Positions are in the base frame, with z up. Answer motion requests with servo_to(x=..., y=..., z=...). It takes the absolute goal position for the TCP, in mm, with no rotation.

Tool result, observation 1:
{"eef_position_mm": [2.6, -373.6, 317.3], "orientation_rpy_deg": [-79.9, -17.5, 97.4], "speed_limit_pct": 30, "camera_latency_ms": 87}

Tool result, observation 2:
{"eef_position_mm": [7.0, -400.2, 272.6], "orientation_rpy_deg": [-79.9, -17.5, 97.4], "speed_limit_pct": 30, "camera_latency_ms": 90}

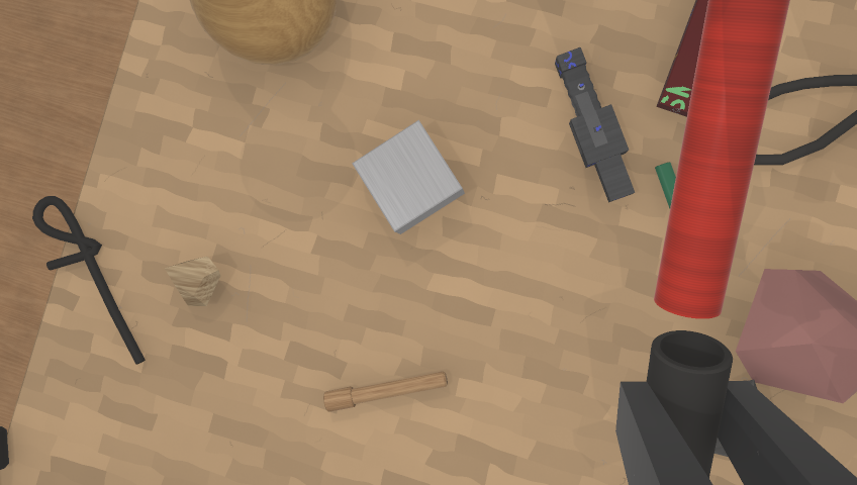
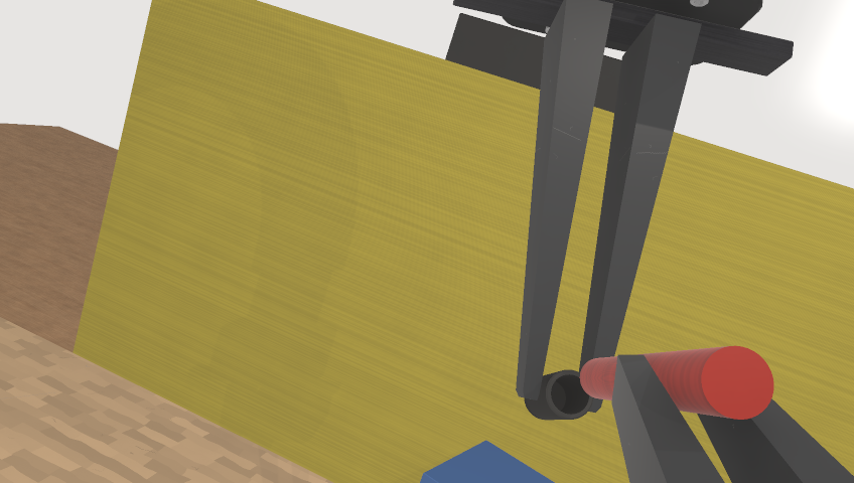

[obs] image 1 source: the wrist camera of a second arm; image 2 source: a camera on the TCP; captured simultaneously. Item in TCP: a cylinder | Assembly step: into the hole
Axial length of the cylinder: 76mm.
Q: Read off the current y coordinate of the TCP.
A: -400.2
